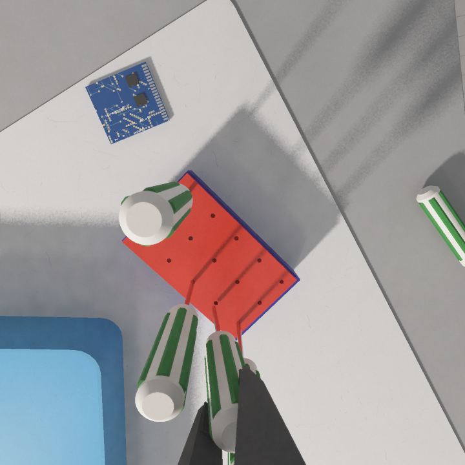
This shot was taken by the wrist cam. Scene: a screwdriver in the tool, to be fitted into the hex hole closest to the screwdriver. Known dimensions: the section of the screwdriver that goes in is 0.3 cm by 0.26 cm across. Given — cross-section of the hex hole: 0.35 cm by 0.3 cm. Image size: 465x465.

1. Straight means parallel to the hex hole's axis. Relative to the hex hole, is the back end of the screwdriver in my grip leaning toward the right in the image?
Yes
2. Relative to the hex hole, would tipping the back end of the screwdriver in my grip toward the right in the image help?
No
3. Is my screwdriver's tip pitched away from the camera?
Yes.
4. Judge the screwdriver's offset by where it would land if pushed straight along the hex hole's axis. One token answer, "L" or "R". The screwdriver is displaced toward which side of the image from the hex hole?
L
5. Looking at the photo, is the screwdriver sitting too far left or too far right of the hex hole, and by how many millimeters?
Too far left, 1 mm
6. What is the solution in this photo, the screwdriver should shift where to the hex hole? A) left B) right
B
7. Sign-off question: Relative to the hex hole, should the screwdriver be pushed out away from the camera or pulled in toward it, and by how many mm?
In toward the camera, 2 mm
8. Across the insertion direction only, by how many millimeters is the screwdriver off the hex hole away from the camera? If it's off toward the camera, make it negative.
+2 mm
